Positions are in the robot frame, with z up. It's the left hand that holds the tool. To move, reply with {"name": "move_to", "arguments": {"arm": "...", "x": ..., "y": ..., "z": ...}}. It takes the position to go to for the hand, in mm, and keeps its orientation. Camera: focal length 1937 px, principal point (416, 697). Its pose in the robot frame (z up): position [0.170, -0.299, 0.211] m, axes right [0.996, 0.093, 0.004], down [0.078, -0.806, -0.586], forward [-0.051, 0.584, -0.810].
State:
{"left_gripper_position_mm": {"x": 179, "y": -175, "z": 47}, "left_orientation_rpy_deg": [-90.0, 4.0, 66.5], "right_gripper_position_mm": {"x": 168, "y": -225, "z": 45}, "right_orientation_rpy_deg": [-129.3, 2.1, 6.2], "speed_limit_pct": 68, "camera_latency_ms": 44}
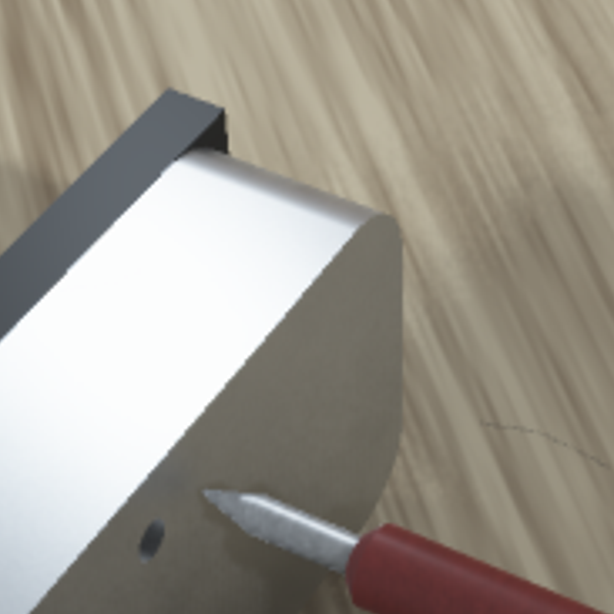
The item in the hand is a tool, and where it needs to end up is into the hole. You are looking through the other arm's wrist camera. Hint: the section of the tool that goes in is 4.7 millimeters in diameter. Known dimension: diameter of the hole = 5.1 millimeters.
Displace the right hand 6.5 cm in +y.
{"name": "move_to", "arguments": {"arm": "right", "x": 168, "y": -160, "z": 45}}
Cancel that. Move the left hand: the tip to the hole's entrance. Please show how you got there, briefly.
Now at {"x": 179, "y": -175, "z": 47}
Move by {"x": -5, "y": -8, "z": 0}
x: 179 - 5 = 174
y: -175 - 8 = -183
z: 47 + 0 = 47
Final answer: {"name": "move_to", "arguments": {"arm": "left", "x": 174, "y": -183, "z": 47}}
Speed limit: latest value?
68%
